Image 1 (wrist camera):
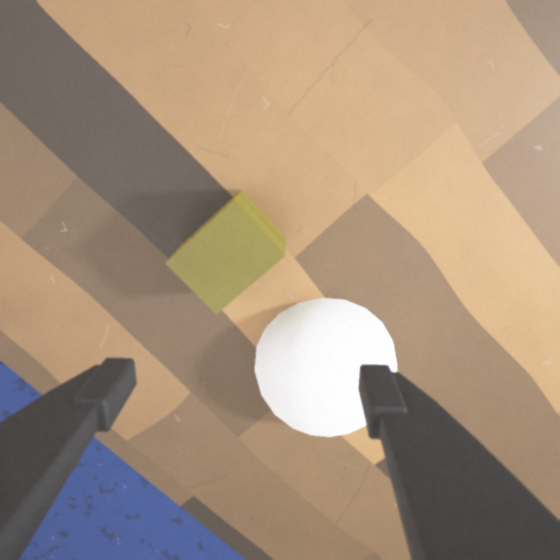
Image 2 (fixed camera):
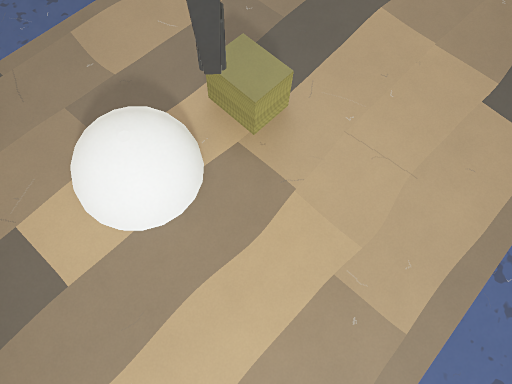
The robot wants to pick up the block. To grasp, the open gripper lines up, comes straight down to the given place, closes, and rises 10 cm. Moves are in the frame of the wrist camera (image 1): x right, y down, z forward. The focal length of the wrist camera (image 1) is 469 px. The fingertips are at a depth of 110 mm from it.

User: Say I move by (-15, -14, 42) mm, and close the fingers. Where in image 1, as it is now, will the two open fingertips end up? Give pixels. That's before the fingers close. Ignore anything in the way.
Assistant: (131, 303) and (291, 306)

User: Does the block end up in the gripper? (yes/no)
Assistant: no

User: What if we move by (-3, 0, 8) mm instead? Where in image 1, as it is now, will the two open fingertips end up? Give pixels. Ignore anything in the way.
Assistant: (135, 365) and (341, 370)

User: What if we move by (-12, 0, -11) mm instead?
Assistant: (63, 382) and (309, 388)

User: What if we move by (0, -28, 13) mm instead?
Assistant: (151, 256) and (349, 260)
